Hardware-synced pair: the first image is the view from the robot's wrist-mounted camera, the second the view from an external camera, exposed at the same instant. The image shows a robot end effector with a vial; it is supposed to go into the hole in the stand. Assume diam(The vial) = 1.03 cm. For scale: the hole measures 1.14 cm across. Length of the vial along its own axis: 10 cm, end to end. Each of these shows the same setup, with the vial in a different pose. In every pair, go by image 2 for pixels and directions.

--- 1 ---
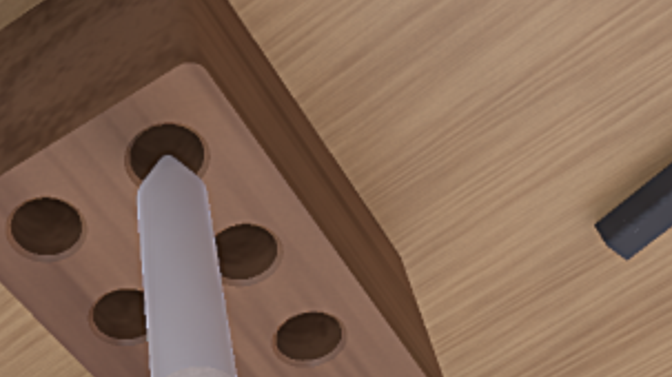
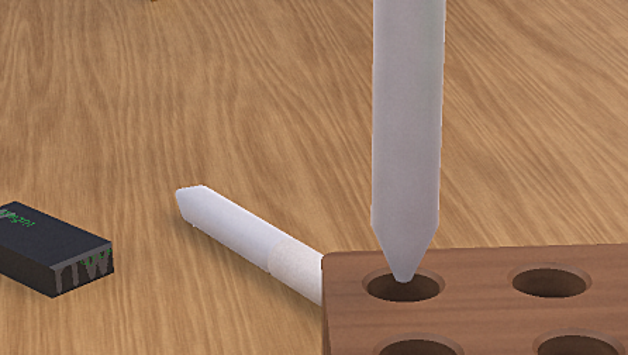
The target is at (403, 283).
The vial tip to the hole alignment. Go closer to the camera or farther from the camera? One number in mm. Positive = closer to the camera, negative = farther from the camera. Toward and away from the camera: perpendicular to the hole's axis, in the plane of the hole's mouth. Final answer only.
0.0

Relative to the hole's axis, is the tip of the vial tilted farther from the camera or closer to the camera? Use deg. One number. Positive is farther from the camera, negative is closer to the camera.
0
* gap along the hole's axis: 0.8 mm

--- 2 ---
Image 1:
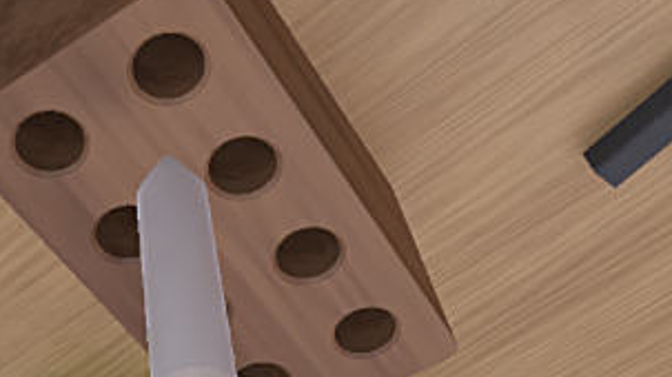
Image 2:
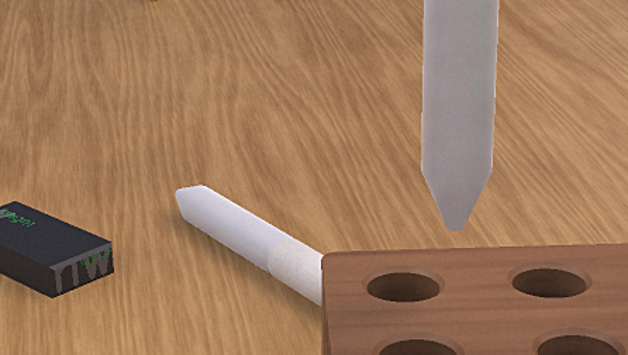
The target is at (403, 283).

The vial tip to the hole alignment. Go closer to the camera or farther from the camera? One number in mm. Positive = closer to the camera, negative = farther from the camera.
-5.1

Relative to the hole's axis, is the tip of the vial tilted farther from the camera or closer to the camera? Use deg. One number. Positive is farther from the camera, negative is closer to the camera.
+1
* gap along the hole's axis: 12.0 mm

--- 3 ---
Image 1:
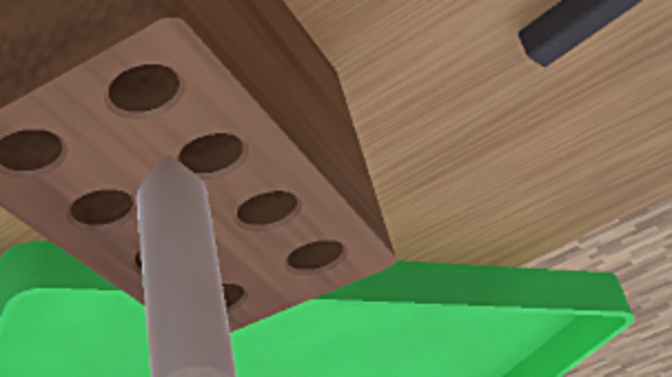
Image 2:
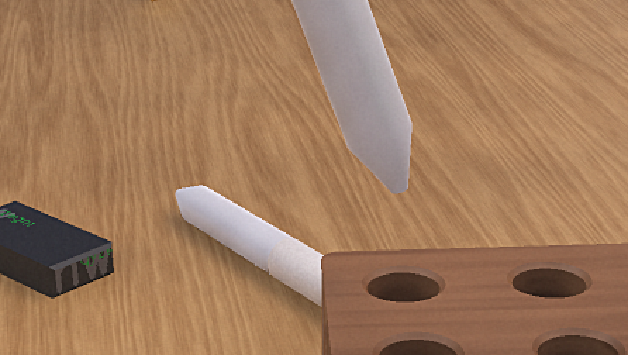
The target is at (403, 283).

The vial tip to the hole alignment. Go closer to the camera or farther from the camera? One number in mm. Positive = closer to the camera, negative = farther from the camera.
+1.5

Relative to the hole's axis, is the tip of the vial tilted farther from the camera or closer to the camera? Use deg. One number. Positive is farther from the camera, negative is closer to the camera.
-3
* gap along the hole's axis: 15.1 mm

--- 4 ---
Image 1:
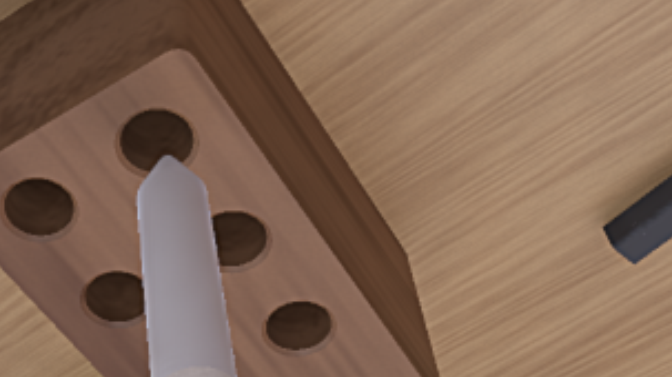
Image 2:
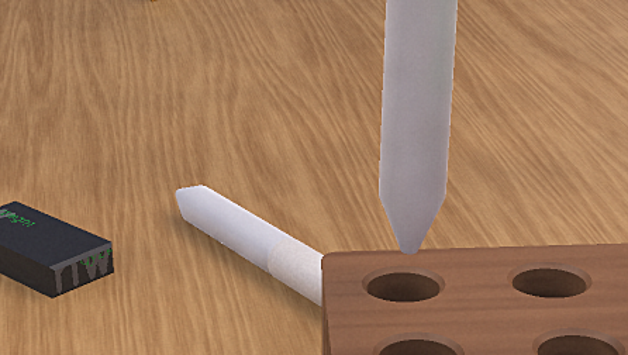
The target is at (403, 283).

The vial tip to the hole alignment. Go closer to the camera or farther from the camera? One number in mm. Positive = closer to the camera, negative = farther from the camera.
+1.4

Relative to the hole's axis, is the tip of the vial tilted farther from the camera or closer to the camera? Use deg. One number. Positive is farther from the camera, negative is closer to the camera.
-3
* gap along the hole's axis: 5.0 mm
